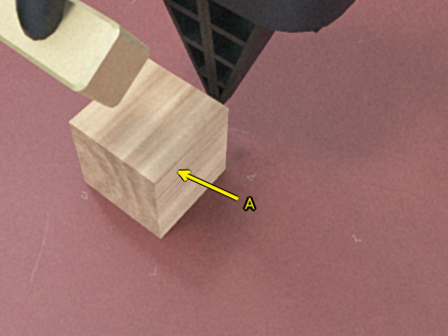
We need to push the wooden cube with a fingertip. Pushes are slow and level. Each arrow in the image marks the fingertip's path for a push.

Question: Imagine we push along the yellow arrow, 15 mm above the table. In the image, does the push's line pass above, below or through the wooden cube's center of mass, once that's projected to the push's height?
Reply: Through it

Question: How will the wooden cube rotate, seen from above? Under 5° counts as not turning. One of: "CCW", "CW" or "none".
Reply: none
